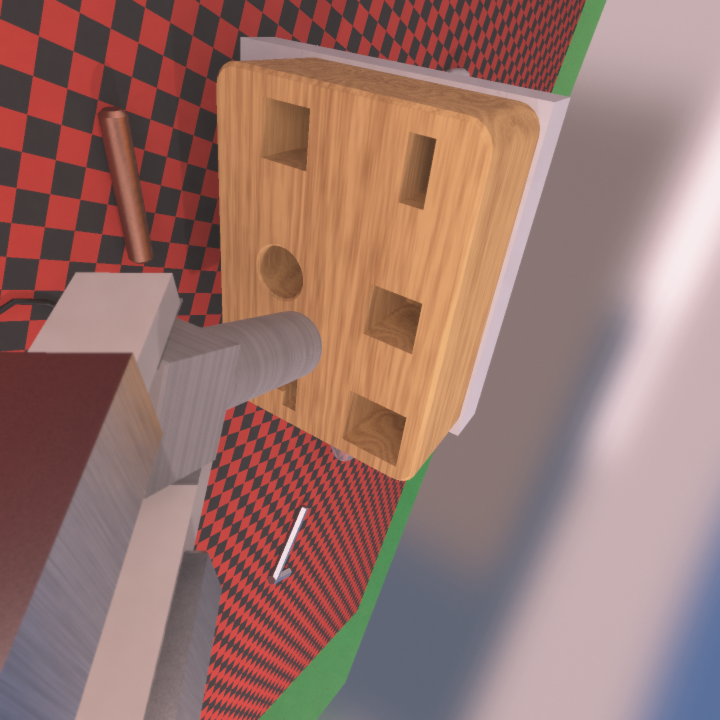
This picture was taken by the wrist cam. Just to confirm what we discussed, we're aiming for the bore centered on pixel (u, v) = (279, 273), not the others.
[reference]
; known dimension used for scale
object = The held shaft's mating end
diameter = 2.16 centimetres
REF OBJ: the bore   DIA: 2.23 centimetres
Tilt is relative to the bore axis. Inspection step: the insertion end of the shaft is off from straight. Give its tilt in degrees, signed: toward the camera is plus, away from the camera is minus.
-18°

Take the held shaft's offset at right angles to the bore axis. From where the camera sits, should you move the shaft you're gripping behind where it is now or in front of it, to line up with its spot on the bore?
Behind

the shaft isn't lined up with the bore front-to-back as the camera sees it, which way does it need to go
back, away from the camera
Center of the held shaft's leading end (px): (291, 344)
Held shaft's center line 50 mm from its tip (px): (189, 376)
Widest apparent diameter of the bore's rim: 56 px
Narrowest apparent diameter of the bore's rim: 39 px
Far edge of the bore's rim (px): (263, 283)
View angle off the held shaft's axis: 30°
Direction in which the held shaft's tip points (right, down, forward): [0.37, -0.18, 0.91]
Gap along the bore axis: 4.10 cm
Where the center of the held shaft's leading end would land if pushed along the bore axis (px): (359, 299)
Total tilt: 20°
